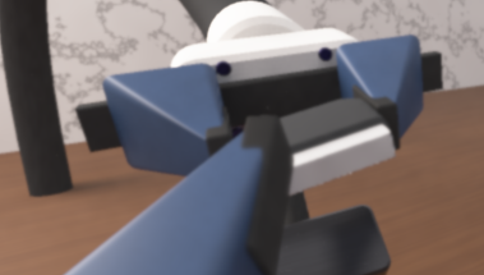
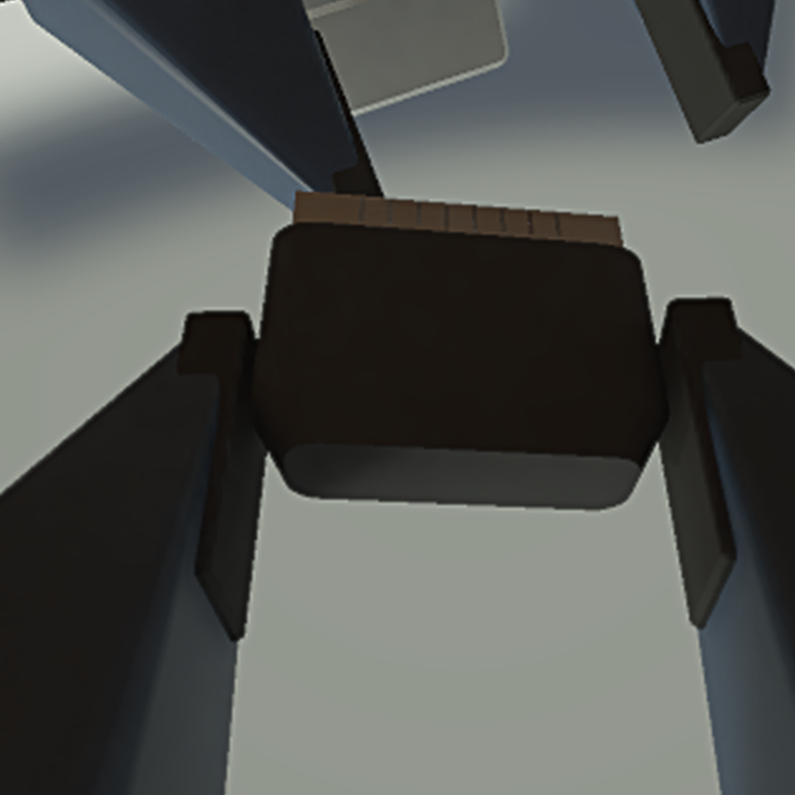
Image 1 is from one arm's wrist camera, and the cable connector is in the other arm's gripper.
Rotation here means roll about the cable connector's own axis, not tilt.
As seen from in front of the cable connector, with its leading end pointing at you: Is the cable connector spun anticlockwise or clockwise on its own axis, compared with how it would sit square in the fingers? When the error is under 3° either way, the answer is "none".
anticlockwise
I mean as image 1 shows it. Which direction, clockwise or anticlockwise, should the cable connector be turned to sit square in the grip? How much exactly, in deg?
8° clockwise
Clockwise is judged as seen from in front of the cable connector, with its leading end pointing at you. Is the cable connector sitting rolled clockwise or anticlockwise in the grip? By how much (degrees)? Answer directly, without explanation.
8° anticlockwise
